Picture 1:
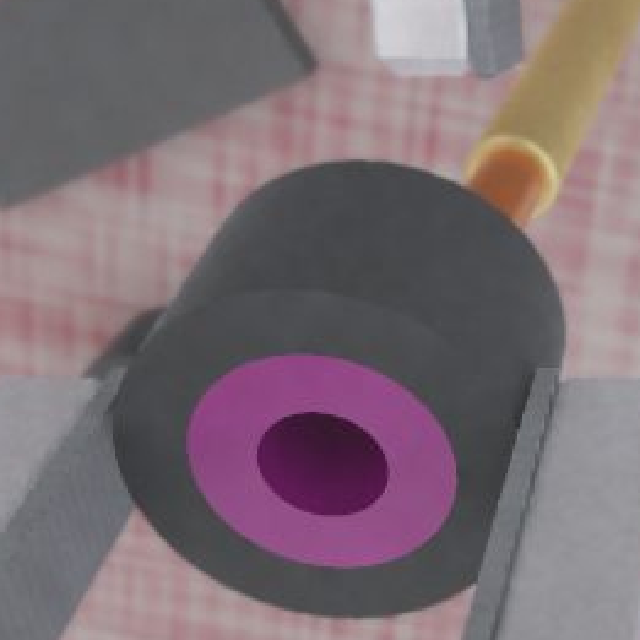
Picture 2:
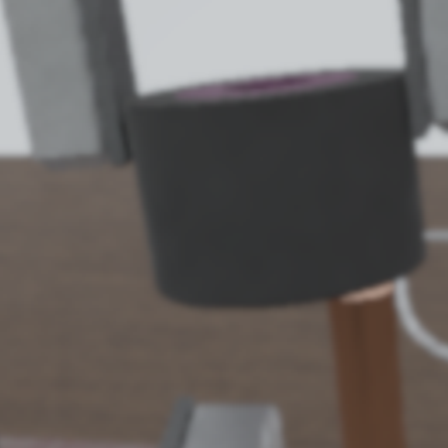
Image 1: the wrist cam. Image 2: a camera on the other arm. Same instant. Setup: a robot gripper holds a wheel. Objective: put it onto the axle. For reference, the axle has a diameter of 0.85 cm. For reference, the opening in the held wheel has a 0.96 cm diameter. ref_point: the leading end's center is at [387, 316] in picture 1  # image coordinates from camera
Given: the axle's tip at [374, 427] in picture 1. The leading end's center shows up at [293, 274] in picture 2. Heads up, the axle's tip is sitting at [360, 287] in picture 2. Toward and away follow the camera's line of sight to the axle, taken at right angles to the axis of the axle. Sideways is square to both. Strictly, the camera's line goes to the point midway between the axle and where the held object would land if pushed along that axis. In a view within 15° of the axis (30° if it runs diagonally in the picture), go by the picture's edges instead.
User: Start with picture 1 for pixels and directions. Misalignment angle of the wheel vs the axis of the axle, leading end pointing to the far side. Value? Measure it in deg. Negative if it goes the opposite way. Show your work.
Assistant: Leading end at [387, 316]
20 mm back along its center line: [325, 458]
If it were straight, that would be at [311, 443]
The difference has a component of 7.9 px to the far side
At about 10.93 px/mm, that's 7.9 / 10.93 = 0.7 mm
Its rear end leans asin(0.7 / 20) = 2° that way, so its leading end points to the near side
Answer: -2
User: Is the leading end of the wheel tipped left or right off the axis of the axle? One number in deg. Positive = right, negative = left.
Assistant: -4
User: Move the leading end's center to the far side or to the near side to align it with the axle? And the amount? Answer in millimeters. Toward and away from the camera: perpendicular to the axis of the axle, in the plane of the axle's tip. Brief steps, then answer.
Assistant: Picture 1: leading end at [387, 316], axle at [374, 427]
Picture 2: leading end at [293, 274], axle at [360, 287]
Let g be the gap along the axis, d the offset away from picture 1's camera, and s the offset to the right in picture 1
s ≈ -3.7 mm
In picture 1 it looks -8.7 mm out along the axis: 0.59 g + 0.81 d + 0.02 s = -8.7
In picture 2 it looks 2.1 mm out along the axis: 0.95 g + 0.24 d + 0.2 s = 2.1
Solving: g = 7.0 mm, d = -15.7 mm
Answer: far side, 15.7 mm
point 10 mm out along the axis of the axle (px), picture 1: [340, 487]
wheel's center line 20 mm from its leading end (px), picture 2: [268, 92]
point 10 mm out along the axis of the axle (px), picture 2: [353, 209]
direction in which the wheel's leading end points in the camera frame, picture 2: [0.10, 0.95, 0.31]
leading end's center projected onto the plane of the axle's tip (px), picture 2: [300, 332]
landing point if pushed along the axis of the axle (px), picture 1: [410, 279]
